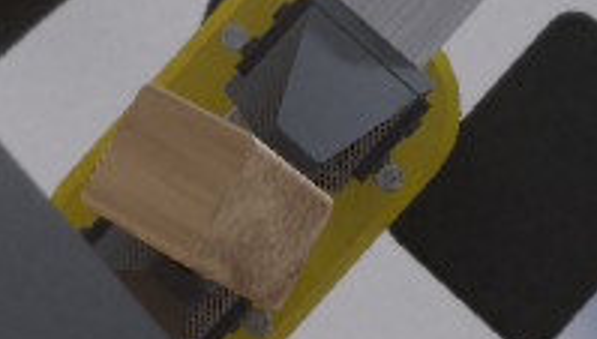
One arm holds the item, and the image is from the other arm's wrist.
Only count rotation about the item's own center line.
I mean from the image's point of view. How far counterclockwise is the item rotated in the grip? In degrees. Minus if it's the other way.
15
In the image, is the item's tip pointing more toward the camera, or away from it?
Toward
